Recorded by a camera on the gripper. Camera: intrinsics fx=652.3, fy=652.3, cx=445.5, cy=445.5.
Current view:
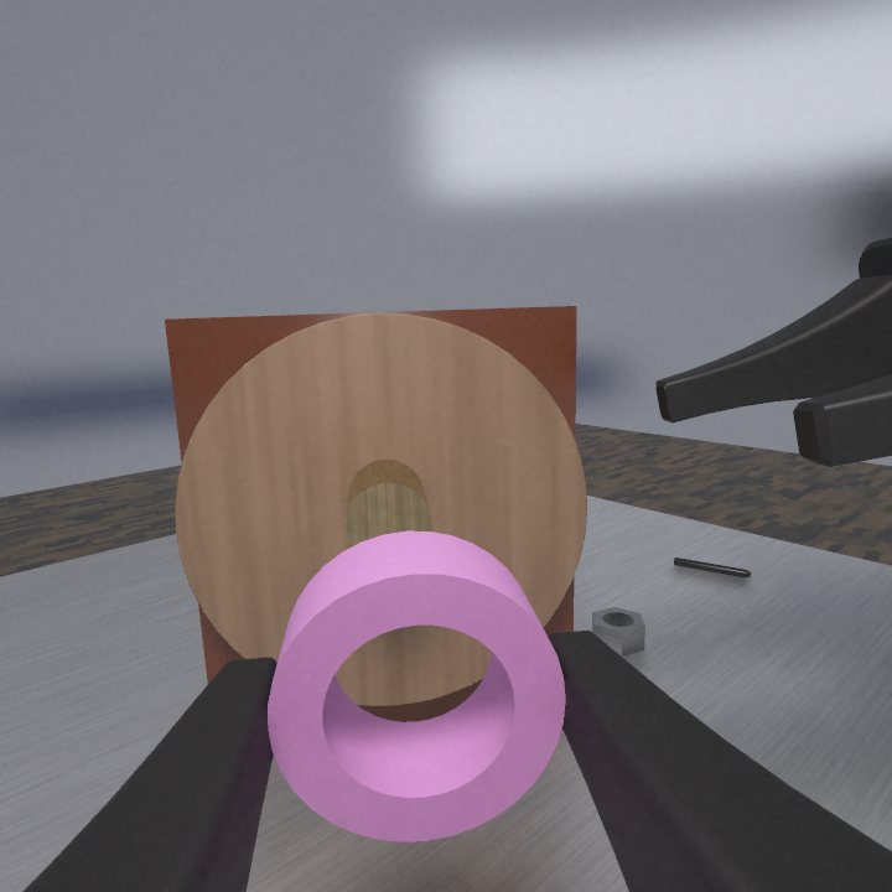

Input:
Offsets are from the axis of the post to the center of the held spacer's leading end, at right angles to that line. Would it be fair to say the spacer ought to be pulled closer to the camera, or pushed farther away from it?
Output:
pushed
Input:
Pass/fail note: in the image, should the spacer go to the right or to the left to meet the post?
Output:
To the left
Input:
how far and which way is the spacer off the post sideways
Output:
2.2 mm right
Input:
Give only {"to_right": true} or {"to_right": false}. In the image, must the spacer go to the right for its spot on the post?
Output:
{"to_right": false}
